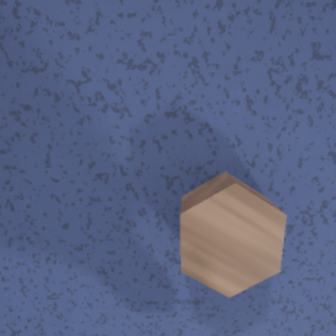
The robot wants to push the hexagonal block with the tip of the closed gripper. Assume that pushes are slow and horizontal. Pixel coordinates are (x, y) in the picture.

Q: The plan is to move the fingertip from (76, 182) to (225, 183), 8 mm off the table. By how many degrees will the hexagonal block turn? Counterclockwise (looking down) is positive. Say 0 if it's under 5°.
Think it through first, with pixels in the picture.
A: In the picture, it goes mostly right.
The center of mass is at (227, 231). Projected to the push's height, it's at (225, 225).
The push's line passes above the center of mass.
Pushing right, above the center of mass, turns it clockwise.
Answer: -49
